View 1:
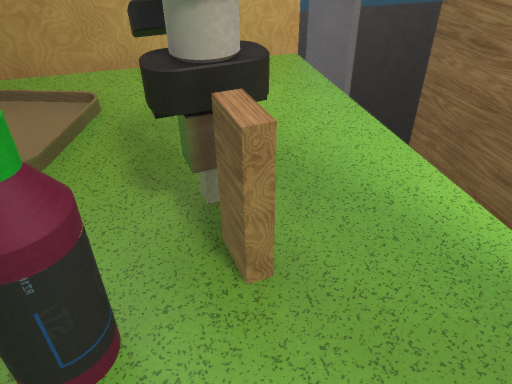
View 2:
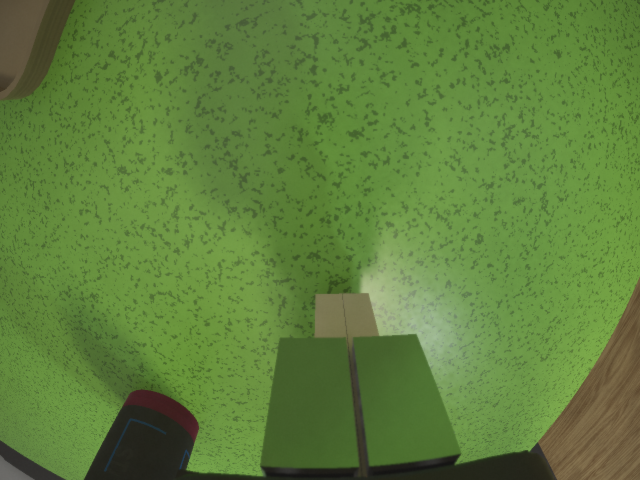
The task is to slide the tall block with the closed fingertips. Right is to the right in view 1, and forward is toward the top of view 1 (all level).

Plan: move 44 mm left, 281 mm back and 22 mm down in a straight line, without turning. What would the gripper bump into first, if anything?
The tall block
